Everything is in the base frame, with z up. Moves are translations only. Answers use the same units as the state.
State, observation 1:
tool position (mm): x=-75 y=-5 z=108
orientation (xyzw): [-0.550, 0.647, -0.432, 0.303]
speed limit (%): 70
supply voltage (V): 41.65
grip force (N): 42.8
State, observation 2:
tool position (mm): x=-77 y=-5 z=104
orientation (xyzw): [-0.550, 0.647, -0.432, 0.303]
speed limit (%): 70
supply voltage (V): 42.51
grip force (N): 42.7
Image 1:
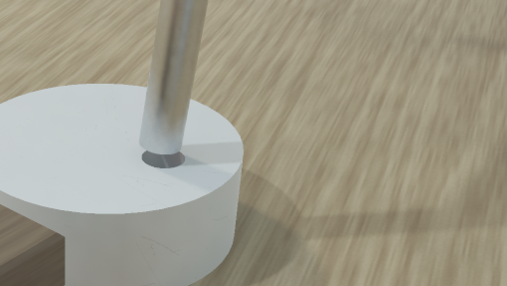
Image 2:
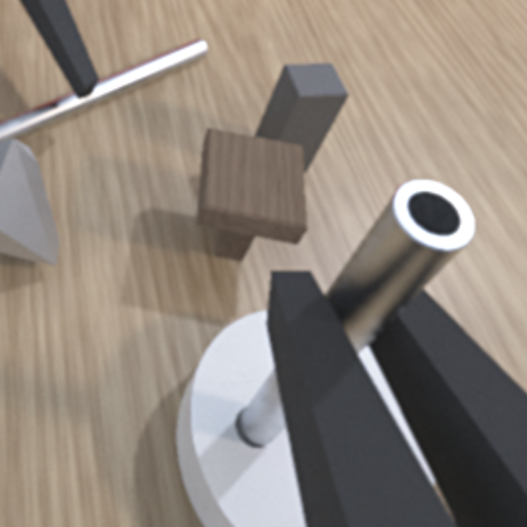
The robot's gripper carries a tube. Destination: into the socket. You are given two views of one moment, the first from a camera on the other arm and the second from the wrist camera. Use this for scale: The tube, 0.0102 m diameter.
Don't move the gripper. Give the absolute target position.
x=-77 y=-5 z=104
